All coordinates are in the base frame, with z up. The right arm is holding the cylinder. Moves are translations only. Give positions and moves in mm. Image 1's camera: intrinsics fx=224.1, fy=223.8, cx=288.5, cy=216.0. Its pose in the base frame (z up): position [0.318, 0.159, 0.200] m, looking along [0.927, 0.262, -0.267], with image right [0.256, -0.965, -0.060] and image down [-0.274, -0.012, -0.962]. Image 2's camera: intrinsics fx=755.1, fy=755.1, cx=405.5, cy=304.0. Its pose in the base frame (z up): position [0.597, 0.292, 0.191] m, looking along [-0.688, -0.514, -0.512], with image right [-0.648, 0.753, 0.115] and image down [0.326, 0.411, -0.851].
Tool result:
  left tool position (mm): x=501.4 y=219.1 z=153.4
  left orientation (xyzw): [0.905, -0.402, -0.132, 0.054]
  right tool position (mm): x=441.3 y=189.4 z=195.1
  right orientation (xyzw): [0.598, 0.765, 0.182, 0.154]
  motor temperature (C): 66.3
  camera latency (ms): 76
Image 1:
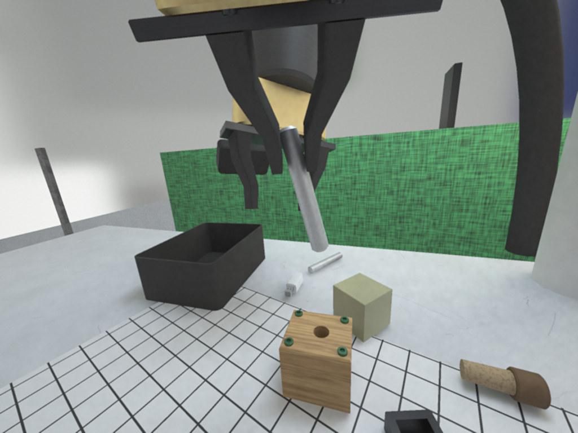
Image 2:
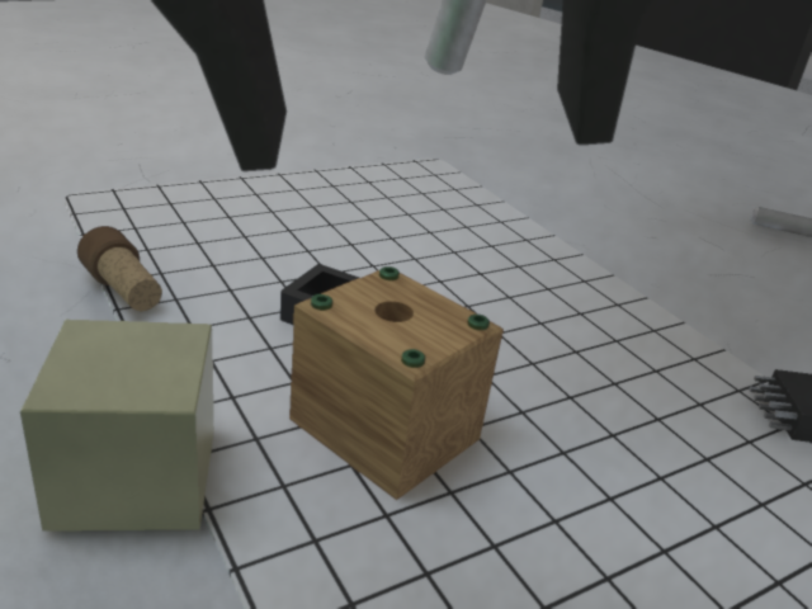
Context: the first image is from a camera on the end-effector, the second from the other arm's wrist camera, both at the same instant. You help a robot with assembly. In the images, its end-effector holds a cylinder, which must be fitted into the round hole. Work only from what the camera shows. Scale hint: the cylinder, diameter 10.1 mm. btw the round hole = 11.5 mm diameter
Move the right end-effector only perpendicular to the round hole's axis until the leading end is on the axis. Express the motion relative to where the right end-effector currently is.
x=10.0 y=2.5 z=0.0
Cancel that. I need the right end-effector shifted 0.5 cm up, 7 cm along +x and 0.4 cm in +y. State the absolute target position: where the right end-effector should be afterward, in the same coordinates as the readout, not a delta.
x=511.3 y=193.4 z=200.1
